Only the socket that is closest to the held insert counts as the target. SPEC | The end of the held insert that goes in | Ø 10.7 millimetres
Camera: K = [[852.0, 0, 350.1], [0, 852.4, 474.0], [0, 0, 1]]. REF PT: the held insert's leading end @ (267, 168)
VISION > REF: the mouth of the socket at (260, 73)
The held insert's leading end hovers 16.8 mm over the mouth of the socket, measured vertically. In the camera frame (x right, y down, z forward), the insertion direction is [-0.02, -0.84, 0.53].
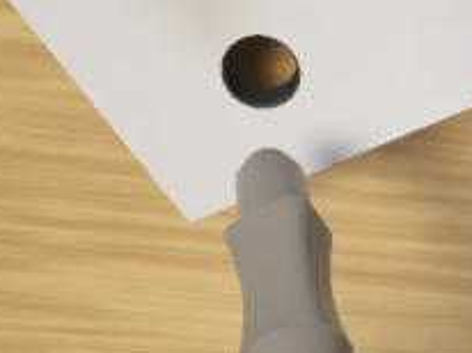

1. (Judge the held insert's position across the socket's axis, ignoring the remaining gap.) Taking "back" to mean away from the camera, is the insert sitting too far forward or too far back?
too far back

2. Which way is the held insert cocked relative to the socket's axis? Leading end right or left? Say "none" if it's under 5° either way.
Left

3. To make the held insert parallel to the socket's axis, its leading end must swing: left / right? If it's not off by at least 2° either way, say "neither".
Right

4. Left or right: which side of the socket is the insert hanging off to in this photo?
right

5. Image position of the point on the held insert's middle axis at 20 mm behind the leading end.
(283, 265)

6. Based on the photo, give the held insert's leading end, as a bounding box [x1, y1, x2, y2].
[243, 147, 292, 187]

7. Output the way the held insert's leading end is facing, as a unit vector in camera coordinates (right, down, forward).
[-0.15, -0.86, 0.49]

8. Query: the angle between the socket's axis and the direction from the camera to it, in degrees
32.7

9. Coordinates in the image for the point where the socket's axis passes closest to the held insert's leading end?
(256, 141)

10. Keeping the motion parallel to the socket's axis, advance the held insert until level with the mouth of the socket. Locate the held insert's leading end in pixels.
(271, 100)

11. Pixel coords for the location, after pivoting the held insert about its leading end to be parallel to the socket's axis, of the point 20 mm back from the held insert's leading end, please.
(262, 262)
